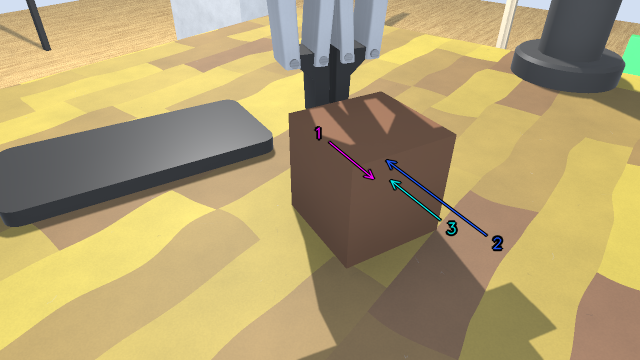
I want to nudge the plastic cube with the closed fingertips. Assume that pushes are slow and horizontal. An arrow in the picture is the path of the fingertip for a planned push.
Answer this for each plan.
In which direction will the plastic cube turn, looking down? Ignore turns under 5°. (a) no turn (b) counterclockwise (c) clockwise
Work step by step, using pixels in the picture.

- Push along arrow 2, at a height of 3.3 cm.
Center of mass: (365, 173)
Path: (486, 235) to (387, 160)
Looking along the push, its line passes 1.0 cm right of the center of mass.
Pushing on the right turns it counterclockwise.
Answer: b
